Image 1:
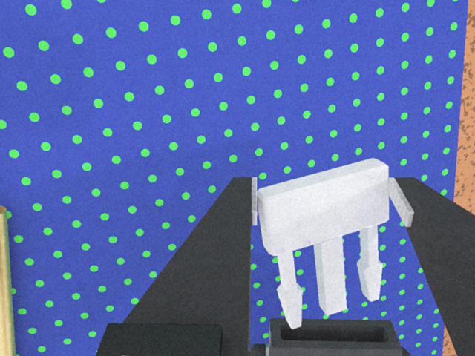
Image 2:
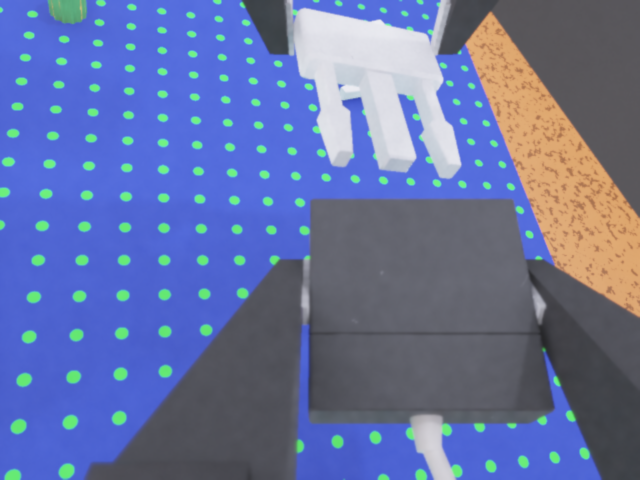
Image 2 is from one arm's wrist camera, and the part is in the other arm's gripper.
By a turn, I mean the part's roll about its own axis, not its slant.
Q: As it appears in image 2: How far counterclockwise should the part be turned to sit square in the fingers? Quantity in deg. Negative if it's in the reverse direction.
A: 19
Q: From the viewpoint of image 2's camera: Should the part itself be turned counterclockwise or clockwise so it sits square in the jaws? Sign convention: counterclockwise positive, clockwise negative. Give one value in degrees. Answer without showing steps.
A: 19
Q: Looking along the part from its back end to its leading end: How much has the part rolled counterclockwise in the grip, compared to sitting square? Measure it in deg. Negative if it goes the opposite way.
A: 19
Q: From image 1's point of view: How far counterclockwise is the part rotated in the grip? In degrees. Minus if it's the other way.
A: 19
